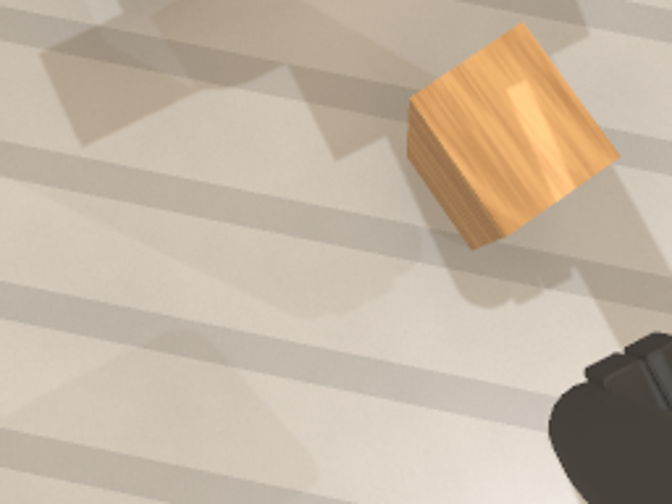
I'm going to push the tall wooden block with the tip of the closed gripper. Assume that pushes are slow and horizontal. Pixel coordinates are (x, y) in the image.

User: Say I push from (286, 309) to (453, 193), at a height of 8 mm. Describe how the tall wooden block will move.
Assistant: It slides along with almost no turn.
